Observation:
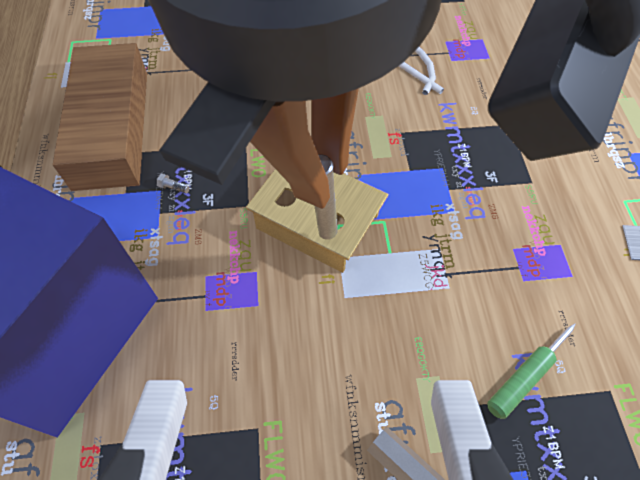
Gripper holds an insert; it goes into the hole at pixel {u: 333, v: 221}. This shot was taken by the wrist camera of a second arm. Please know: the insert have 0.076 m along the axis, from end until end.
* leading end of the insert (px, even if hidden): (327, 231)
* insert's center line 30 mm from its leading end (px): (325, 208)
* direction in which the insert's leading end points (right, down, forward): [0.06, 0.39, 0.92]
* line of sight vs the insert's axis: 24.3°
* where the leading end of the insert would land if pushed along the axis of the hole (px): (327, 240)
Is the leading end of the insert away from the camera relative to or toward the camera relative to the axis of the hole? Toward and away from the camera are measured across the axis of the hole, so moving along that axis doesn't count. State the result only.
toward
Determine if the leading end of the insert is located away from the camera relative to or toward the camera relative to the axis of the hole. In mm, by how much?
toward, 14 mm
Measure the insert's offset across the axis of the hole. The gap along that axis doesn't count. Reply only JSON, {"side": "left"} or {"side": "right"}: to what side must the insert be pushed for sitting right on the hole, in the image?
{"side": "right"}
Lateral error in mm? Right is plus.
-4 mm
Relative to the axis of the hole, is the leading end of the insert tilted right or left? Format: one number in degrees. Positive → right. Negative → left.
3.7
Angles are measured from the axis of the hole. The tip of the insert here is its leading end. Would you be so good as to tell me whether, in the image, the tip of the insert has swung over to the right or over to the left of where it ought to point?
It has swung 3.7° over to the right.
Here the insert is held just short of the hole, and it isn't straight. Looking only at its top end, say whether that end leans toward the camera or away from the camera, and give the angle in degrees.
Toward the camera, 6.4°
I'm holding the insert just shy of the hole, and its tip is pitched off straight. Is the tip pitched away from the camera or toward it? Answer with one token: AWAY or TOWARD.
AWAY
